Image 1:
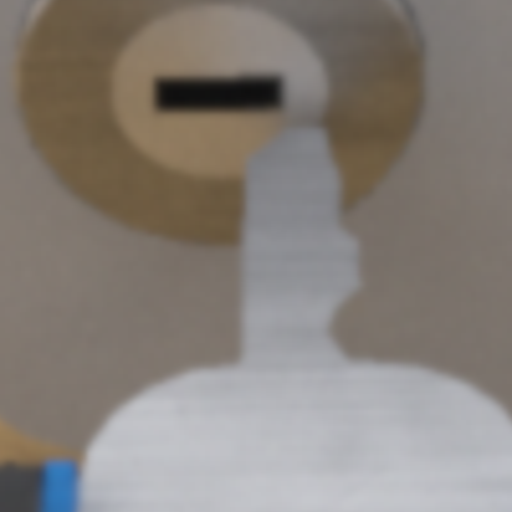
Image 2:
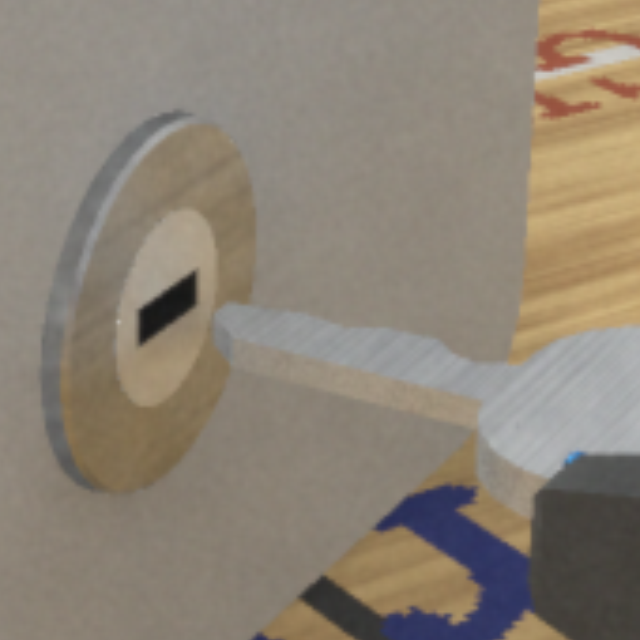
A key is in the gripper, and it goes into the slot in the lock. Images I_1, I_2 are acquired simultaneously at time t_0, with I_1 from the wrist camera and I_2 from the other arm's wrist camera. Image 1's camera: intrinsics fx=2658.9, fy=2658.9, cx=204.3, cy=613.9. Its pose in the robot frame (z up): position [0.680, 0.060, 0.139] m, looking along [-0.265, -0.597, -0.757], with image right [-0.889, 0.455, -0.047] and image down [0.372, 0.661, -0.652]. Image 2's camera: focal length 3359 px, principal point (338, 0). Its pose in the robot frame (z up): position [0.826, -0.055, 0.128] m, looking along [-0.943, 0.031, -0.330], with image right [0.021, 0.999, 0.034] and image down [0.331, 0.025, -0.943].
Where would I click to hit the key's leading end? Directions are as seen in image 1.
(305, 140)
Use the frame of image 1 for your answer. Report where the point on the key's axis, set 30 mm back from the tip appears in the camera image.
(307, 489)
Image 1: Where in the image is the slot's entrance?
(219, 93)
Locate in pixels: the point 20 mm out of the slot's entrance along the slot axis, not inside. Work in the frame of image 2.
(439, 375)
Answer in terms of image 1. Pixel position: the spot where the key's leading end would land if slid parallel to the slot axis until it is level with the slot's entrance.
(305, 128)
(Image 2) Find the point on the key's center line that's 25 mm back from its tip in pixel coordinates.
(559, 407)
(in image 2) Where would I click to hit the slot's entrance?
(167, 307)
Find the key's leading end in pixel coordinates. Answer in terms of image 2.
(220, 322)
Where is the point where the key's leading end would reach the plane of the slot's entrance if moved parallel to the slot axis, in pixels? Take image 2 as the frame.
(205, 318)
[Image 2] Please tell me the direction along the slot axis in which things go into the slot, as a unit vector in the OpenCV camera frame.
[-0.89, -0.18, 0.42]
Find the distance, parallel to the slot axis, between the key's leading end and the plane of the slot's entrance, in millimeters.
1.2 mm
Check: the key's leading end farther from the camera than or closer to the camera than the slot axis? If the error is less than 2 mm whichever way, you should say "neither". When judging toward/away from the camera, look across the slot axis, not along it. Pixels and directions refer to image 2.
Farther
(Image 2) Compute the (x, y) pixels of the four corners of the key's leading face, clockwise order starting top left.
(213, 313), (228, 302), (228, 330), (212, 342)
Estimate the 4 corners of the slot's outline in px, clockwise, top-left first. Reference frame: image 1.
(152, 77), (283, 73), (284, 110), (155, 113)
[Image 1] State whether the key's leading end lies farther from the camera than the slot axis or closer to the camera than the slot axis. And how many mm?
Farther, 2.7 mm
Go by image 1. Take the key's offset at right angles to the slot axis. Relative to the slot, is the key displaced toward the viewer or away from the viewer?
Away from the viewer
